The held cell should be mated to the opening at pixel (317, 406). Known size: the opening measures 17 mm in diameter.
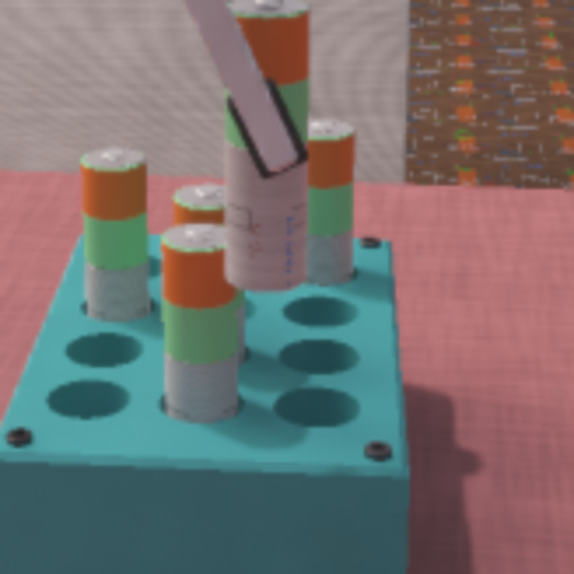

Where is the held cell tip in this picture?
(266, 278)
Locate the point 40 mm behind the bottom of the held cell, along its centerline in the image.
(267, 62)
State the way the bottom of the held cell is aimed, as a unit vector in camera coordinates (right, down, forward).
[0.03, 0.95, 0.32]
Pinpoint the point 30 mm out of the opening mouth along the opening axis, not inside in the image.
(318, 265)
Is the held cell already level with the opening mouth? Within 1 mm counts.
no
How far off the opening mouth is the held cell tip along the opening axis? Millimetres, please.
34.9 mm
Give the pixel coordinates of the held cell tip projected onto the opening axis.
(318, 241)
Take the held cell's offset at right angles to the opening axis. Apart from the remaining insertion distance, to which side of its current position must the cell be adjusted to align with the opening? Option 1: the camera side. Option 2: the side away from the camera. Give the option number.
2
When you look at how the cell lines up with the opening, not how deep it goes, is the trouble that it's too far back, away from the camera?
No
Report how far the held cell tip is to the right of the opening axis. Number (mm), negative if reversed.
-9.6
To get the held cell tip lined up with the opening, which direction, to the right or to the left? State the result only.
right
